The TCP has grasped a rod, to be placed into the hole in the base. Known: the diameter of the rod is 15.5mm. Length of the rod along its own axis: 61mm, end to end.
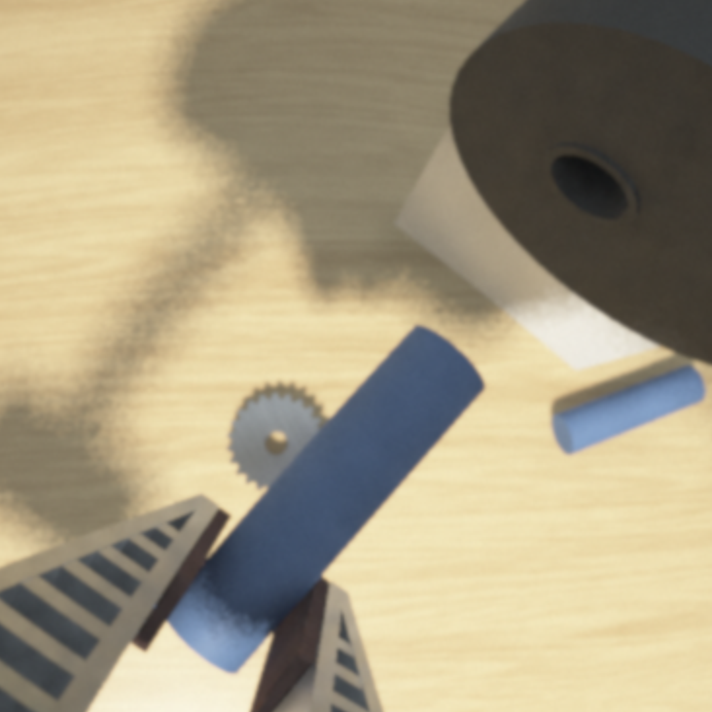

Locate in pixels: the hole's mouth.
(588, 187)
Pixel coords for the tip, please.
(448, 358)
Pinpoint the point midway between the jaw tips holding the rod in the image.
(253, 574)
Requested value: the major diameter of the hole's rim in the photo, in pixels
89 px
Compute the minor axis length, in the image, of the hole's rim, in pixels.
47 px
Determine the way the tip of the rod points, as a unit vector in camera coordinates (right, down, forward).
[0.65, -0.75, 0.12]
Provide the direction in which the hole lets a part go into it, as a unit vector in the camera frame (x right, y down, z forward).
[0.58, -0.81, 0.10]
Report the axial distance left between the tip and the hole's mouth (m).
0.0410 m
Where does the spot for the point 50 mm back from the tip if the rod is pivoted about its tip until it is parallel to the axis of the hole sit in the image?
(266, 609)
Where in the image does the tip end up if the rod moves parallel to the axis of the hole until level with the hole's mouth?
(577, 187)
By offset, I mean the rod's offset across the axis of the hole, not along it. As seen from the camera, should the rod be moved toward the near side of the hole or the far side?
near
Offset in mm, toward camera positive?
-2.3 mm
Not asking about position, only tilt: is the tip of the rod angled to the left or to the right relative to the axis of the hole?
right
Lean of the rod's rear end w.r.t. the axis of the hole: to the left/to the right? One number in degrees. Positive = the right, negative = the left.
-5.3
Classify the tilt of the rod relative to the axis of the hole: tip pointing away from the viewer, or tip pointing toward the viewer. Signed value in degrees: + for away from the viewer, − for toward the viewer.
+0.8
